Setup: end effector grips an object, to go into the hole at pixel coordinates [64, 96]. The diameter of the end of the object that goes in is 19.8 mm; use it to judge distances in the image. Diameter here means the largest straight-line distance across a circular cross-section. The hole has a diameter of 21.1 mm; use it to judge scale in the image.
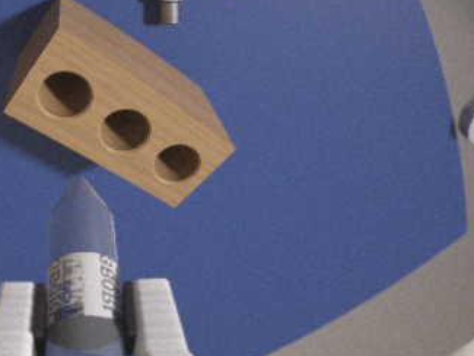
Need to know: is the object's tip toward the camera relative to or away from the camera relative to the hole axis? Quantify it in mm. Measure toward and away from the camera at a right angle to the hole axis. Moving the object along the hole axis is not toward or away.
away, 11 mm
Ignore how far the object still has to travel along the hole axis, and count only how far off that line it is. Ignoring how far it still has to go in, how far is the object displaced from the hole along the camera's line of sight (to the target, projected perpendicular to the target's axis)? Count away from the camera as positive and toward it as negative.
+11 mm
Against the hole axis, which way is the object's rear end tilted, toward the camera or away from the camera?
away
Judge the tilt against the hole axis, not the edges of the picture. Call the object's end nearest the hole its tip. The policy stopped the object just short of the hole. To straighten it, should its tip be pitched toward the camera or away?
Its tip should be pitched away from the camera.
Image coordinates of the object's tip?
(79, 182)
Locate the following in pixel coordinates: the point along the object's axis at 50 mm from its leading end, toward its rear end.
(84, 313)
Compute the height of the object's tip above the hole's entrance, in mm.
42 mm
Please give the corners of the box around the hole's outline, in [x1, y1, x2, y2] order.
[38, 72, 90, 118]
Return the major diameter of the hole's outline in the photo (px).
52 px
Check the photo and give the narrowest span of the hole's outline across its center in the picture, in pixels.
46 px
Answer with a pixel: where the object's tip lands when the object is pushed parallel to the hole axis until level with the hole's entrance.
(77, 120)
